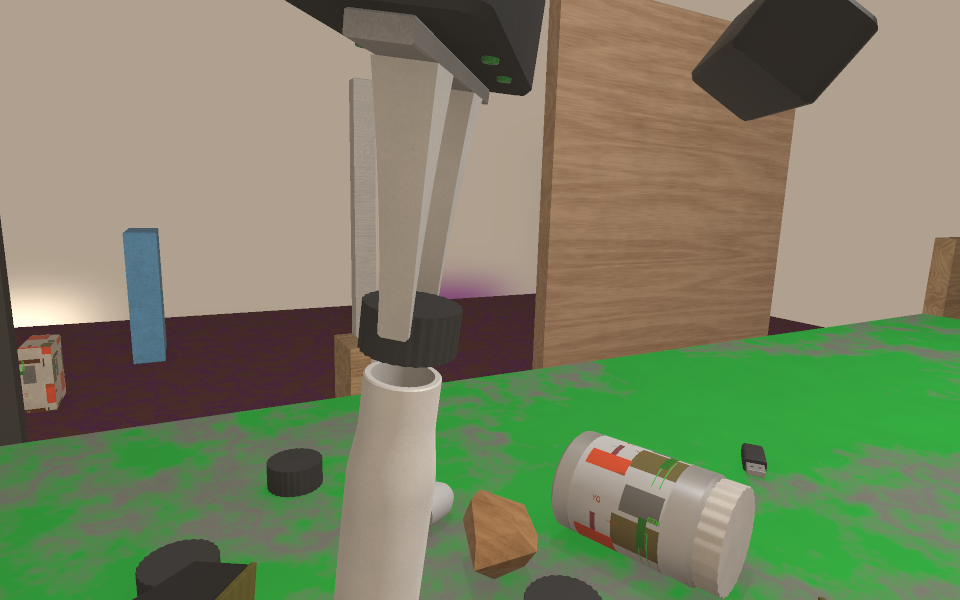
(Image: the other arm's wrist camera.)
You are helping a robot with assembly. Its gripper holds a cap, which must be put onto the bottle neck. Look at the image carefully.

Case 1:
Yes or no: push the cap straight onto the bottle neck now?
Yes. It's lined up and straight, so slide it straight on.
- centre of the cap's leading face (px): (407, 348)
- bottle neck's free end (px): (403, 373)
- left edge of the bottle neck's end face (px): (365, 369)
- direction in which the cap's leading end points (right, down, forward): [-0.14, 0.96, 0.25]
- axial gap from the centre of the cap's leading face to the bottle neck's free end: 10 mm
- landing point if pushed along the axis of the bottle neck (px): (404, 373)
